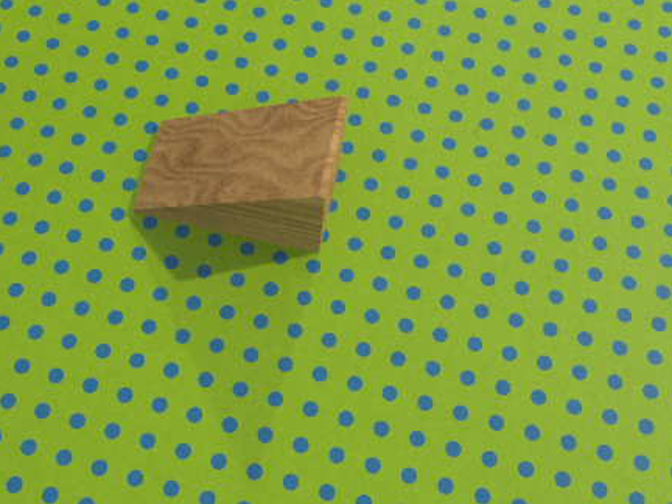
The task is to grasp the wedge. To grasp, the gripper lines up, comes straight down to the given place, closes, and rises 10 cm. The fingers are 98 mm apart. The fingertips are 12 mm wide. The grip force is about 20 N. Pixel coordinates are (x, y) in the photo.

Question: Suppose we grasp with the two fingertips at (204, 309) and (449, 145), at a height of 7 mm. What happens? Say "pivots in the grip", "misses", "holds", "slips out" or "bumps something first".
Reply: slips out
